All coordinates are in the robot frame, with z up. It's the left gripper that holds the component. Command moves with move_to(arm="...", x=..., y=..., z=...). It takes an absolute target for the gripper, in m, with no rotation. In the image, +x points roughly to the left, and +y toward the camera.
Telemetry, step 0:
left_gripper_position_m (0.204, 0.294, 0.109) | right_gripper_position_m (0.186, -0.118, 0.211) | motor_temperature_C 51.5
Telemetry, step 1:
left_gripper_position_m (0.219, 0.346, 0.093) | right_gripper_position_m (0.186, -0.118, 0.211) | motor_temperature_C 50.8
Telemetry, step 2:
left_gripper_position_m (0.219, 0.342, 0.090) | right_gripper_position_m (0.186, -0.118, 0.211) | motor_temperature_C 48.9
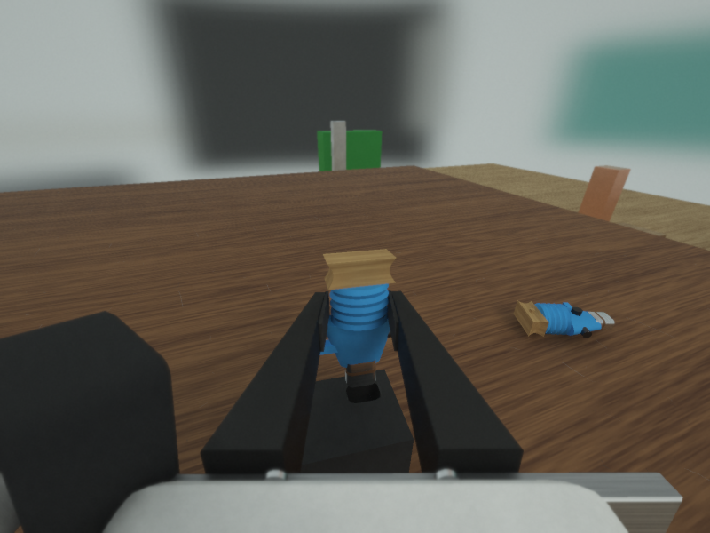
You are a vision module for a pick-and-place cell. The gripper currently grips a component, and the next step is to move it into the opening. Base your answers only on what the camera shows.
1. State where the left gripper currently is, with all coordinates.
(0.219, 0.342, 0.090)
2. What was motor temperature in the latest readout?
48.9 C
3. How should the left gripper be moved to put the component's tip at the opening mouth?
move_to(arm="left", x=0.217, y=0.342, z=0.082)
